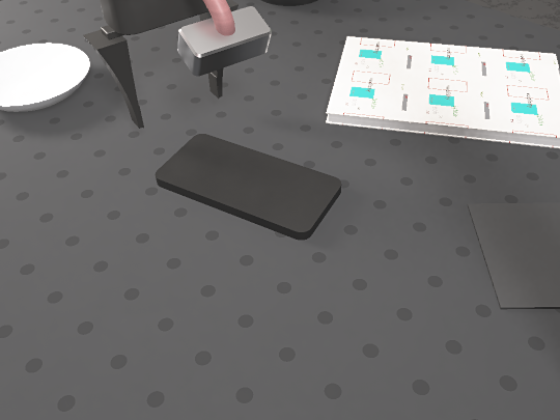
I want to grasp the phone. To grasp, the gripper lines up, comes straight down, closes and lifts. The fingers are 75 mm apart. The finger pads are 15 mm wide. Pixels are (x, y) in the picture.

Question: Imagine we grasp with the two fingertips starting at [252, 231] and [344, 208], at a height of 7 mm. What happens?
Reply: It slips out as the fingers close.
